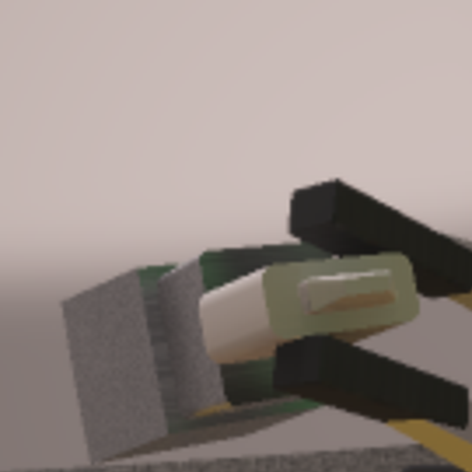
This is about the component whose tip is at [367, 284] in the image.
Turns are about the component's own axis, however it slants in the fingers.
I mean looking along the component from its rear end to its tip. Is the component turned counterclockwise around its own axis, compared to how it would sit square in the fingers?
No

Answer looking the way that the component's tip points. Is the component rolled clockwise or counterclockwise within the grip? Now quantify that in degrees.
Clockwise, 18.8 deg
